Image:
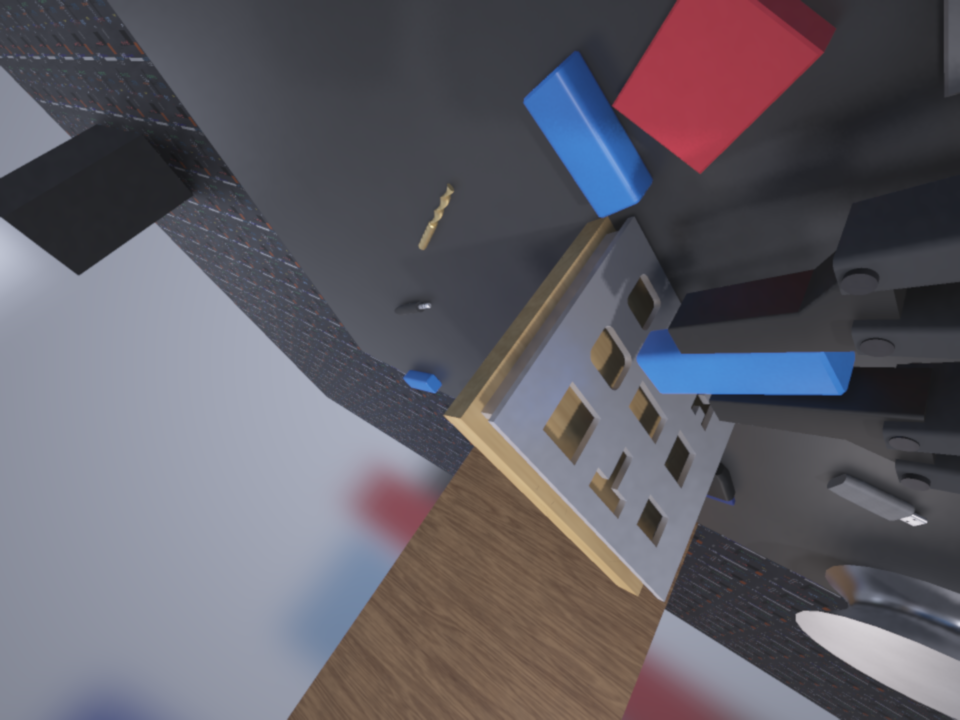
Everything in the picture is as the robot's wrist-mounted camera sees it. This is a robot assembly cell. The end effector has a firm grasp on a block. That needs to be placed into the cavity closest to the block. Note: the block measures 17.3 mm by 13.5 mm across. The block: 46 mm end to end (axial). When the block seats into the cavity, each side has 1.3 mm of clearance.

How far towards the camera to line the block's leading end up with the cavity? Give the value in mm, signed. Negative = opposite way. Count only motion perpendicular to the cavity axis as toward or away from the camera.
1.4
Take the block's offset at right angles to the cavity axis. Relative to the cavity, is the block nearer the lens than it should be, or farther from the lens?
Farther
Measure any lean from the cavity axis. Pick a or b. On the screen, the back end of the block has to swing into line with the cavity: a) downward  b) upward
a
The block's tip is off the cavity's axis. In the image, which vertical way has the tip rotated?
Down
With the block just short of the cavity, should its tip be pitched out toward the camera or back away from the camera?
Out toward the camera
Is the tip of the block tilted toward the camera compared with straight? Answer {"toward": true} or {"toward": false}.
{"toward": false}
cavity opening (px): (611, 358)
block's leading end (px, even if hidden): (655, 362)
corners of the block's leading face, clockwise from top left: (650, 331), (674, 365), (660, 392), (635, 359)
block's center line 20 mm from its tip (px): (719, 358)
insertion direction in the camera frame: [-0.58, 0.00, 0.82]
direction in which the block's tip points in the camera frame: [-0.52, 0.06, 0.85]
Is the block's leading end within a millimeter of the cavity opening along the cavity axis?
no
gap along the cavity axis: 15.4 mm
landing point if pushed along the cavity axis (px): (614, 362)
